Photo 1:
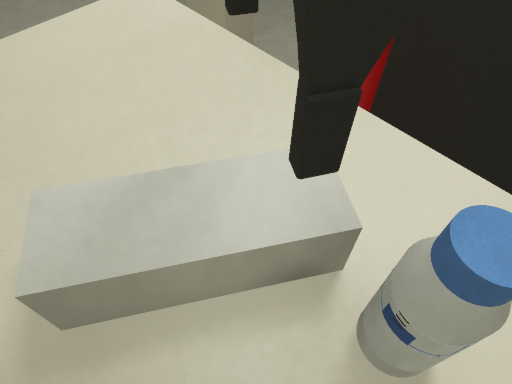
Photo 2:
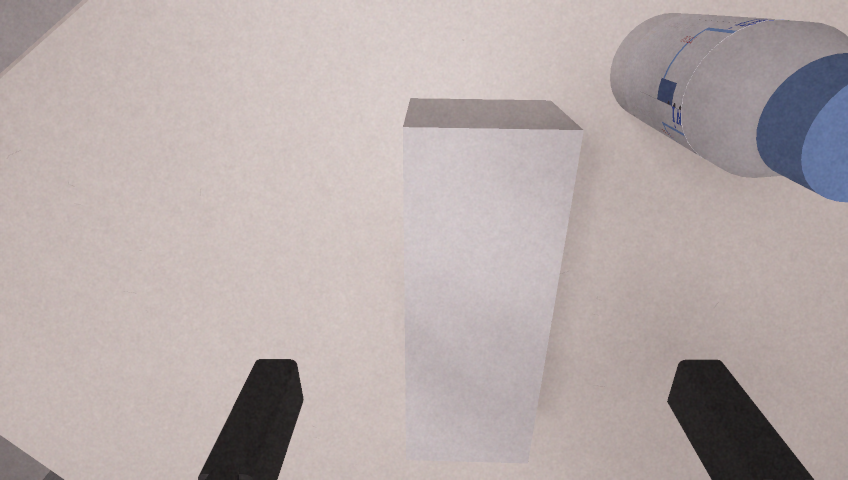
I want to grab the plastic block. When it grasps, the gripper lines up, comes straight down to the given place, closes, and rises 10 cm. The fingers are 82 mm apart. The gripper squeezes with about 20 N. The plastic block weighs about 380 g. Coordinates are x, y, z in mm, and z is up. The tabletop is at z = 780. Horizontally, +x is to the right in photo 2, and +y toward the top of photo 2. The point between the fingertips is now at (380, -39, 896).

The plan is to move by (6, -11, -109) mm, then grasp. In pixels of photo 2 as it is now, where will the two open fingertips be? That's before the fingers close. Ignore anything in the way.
(380, 219) and (567, 218)

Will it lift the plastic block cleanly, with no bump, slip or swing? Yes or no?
Yes
